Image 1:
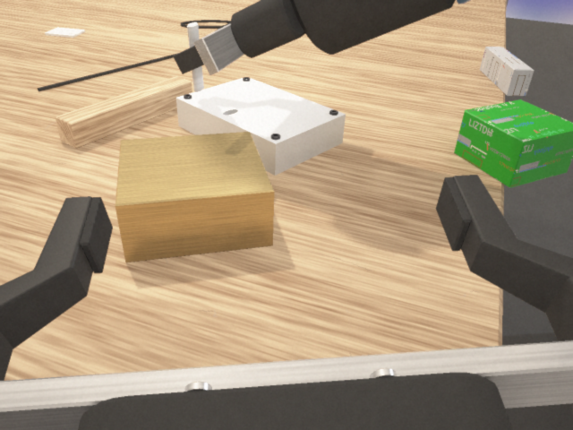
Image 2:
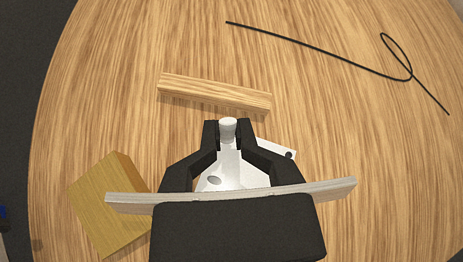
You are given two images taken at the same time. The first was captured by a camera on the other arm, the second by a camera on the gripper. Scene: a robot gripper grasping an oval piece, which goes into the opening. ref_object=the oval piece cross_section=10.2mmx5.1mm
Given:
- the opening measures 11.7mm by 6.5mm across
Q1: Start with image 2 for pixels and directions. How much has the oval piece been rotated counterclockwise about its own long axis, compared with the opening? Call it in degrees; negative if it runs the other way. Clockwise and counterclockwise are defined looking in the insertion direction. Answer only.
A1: 24
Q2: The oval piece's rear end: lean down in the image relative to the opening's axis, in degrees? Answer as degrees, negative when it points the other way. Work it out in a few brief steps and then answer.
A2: Leading end at (227, 141)
30 mm back along its center line: (227, 127)
If it were straight, that would be at (227, 129)
The difference has a component of 2.3 px up in the image
At about 1.59 px/mm, that's 2.3 / 1.59 = 1.4 mm
Its rear end leans asin(1.4 / 30) = 3° that way, so its leading end points down in the image
Answer: -3
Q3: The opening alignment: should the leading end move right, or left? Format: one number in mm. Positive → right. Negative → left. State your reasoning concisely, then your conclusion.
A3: Leading end at (227, 141), opening at (214, 180)
Gap along the axis ≈ 6.2 mm
Pushed straight in, it lands at (227, 142)
Its miss has a component of 12.5 px right
Scale that way ≈ 1.32 px/mm
Offset = 12.5 / 1.32 = 9.5 mm
Answer: -9.5
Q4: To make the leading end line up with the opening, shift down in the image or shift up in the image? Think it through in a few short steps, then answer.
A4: Leading end at (227, 141), opening at (214, 180)
Gap along the axis ≈ 6.2 mm
Pushed straight in, it lands at (227, 142)
Its miss has a component of 37.6 px up in the image
Scale that way ≈ 1.31 px/mm
Offset = 37.6 / 1.31 = 28.7 mm
Answer: Down
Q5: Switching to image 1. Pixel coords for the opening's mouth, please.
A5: (230, 112)
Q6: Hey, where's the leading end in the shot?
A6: (199, 90)
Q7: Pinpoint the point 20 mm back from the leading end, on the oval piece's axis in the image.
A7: (196, 59)
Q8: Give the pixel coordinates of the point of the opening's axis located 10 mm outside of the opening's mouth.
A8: (230, 97)
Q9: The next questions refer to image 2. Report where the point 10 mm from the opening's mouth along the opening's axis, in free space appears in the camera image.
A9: (213, 179)
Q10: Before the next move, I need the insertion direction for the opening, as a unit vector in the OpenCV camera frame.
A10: [-0.02, 0.27, 0.96]
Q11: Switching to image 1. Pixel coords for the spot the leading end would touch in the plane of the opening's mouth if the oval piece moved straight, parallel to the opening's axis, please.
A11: (199, 99)
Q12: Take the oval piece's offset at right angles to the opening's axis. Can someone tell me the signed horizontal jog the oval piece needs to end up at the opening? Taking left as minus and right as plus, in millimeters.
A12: +19.6 mm
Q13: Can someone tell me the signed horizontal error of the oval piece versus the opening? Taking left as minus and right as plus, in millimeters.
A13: -19.6 mm
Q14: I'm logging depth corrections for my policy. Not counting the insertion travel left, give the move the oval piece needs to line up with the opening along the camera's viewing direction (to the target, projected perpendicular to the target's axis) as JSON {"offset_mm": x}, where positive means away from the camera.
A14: {"offset_mm": -23.1}
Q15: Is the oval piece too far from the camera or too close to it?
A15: Too far from the camera, by 23.1 mm.
